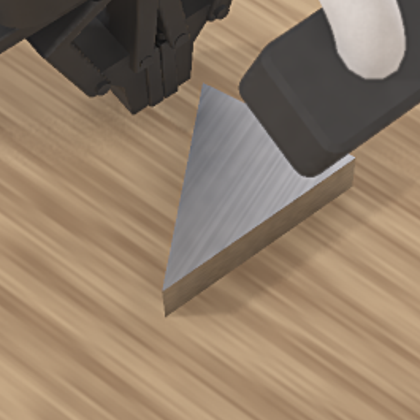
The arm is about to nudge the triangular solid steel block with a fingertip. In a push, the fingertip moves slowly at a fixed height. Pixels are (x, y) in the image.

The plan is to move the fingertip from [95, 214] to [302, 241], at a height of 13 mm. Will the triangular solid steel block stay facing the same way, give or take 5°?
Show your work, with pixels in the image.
In the image, it goes mostly right.
The center of mass is at [241, 189]. Projected to the push's height, it's at [241, 182].
The push's line passes below the center of mass.
Pushing right, below the center of mass, turns it counterclockwise.
Answer: No
